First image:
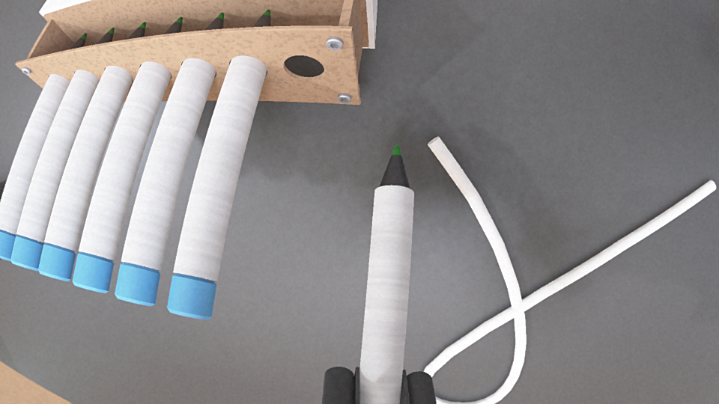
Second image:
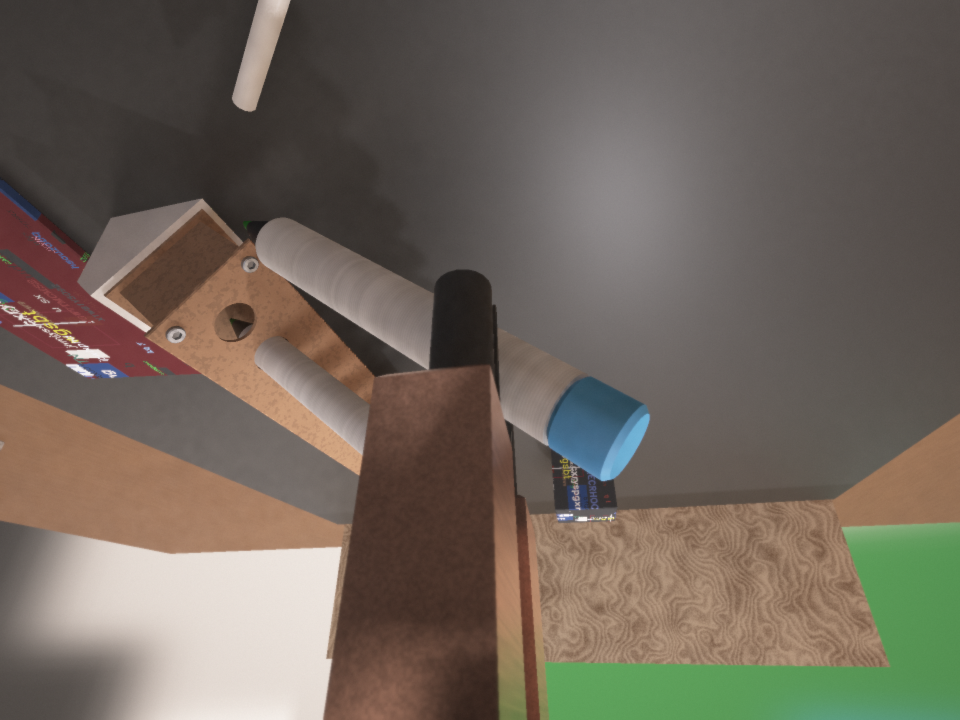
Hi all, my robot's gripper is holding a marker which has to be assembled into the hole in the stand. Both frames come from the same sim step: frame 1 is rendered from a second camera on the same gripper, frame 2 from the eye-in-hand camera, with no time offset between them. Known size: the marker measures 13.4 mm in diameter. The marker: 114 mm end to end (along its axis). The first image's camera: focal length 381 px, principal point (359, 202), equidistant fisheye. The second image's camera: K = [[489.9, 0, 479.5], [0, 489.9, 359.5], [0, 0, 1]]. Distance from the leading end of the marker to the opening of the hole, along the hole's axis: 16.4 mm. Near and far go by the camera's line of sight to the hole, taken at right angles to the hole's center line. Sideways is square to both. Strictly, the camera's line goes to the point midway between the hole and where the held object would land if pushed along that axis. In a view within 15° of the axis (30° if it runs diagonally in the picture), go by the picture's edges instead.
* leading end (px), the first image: (397, 145)
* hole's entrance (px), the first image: (303, 68)
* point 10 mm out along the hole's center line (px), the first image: (298, 92)
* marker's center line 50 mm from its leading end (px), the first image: (387, 288)
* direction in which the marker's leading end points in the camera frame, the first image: [0.09, -0.95, 0.30]
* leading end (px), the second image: (245, 223)
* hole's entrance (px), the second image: (236, 322)
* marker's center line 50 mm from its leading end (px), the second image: (363, 291)
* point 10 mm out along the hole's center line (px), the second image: (252, 335)
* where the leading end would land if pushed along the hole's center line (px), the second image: (214, 204)
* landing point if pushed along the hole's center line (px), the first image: (400, 107)

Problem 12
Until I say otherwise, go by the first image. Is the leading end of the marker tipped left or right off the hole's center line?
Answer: left

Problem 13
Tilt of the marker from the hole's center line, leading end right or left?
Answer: left

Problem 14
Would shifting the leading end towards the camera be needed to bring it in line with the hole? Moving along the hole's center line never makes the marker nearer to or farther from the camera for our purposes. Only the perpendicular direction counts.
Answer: yes

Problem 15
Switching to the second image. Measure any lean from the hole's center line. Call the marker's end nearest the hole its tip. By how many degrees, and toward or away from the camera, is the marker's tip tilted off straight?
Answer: 2 degrees, away from the camera.

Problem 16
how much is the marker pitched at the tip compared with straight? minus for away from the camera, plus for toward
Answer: -2°
